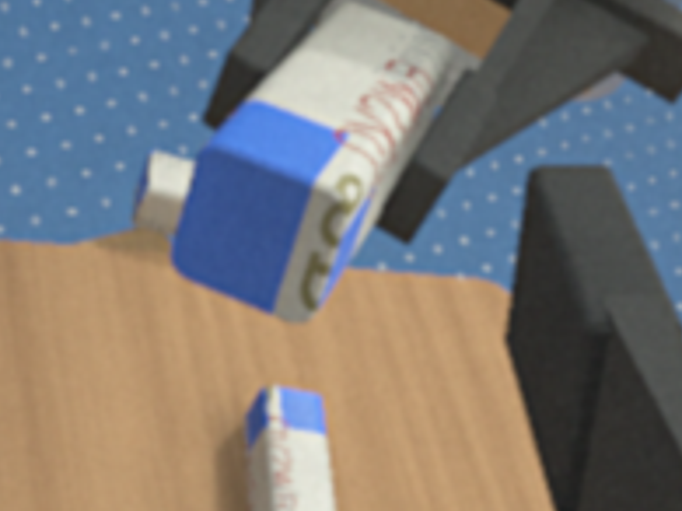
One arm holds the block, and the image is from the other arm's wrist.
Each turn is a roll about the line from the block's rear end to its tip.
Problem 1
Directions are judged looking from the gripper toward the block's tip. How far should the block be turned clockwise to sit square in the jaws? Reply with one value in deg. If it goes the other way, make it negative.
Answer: -10
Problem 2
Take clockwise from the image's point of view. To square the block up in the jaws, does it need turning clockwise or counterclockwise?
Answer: Clockwise
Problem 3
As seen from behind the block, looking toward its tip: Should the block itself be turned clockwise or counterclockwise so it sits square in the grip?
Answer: Counterclockwise
